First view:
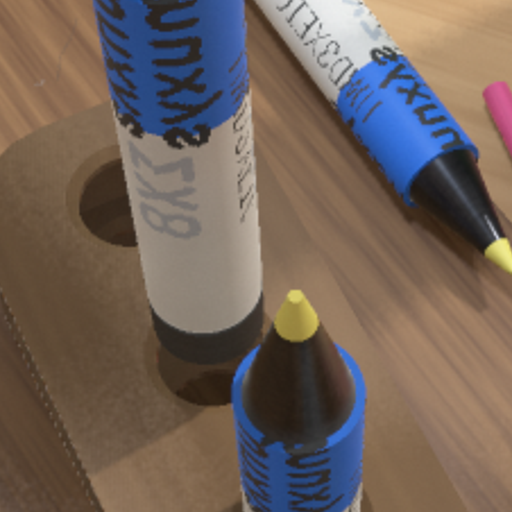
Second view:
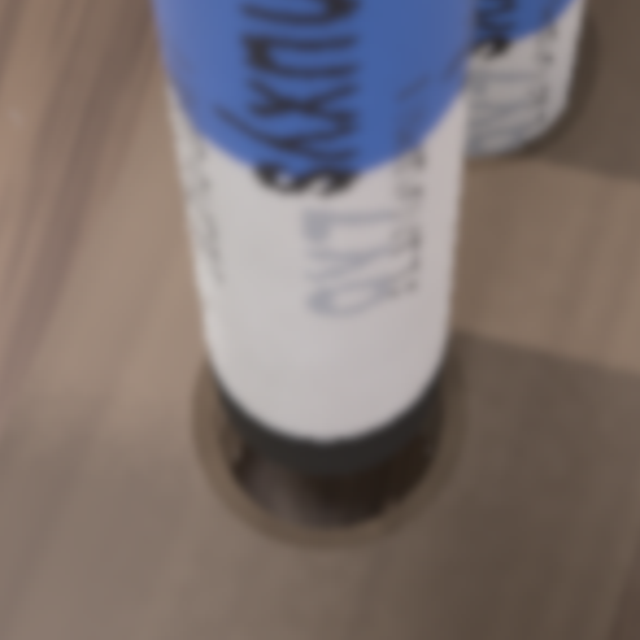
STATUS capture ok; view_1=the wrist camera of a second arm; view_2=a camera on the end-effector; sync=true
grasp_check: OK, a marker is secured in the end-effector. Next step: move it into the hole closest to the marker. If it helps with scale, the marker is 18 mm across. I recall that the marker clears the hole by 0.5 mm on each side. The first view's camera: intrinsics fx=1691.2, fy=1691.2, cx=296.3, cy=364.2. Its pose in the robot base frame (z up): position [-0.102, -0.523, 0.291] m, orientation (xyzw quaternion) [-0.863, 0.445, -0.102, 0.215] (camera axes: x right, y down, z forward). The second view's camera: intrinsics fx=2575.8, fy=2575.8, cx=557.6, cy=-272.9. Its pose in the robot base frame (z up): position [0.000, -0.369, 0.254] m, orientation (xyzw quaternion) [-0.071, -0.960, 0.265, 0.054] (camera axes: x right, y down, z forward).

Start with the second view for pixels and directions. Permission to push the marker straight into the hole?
Yes. It's lined up and straight, so slide it straight in.
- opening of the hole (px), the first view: (212, 351)
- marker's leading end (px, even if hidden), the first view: (208, 318)
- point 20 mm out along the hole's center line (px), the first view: (204, 291)
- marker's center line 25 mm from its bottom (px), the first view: (198, 236)
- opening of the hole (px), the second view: (330, 409)
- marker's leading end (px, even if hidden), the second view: (328, 364)
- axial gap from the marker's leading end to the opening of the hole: 11.6 mm
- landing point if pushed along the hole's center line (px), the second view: (330, 407)
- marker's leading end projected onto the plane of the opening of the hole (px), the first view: (213, 352)
